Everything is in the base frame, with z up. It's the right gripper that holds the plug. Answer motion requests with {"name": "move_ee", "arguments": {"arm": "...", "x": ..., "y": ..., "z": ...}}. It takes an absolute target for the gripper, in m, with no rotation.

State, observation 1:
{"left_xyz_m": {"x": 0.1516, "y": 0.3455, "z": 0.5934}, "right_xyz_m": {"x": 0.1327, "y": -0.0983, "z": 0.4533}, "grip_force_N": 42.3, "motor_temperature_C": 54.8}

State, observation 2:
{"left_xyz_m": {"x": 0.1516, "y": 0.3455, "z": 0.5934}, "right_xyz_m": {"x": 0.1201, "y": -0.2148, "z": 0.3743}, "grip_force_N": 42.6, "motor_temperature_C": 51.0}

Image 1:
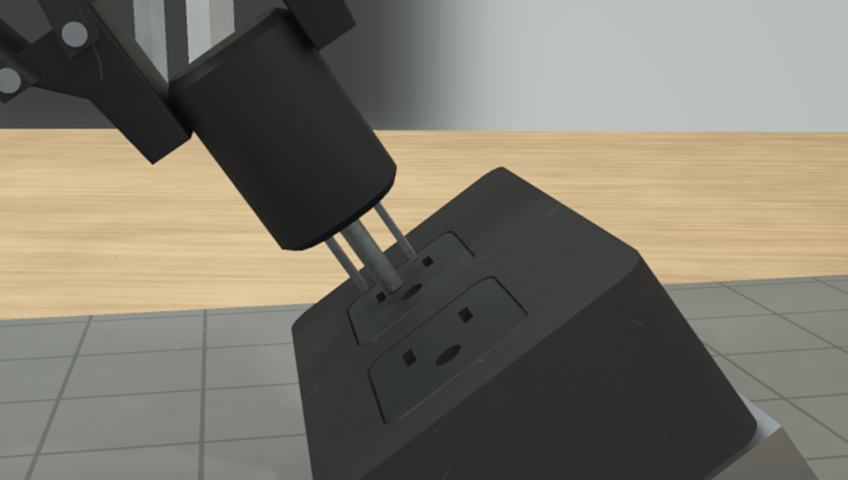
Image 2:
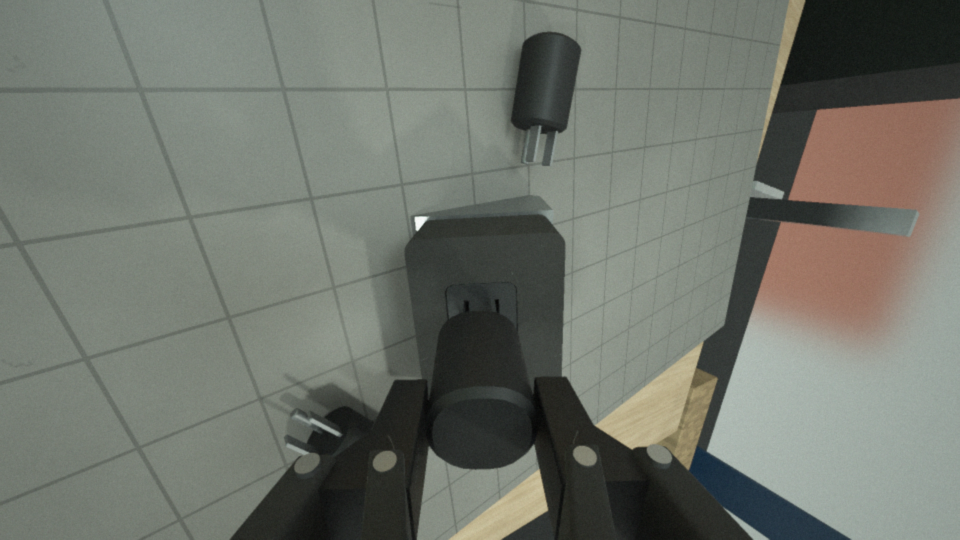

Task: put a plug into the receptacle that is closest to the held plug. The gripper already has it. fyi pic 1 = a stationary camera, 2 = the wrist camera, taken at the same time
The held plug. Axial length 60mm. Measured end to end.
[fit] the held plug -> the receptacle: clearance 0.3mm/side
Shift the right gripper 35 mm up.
{"name": "move_ee", "arguments": {"arm": "right", "x": 0.1201, "y": -0.2148, "z": 0.4093}}
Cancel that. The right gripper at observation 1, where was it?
{"x": 0.1327, "y": -0.0983, "z": 0.4533}
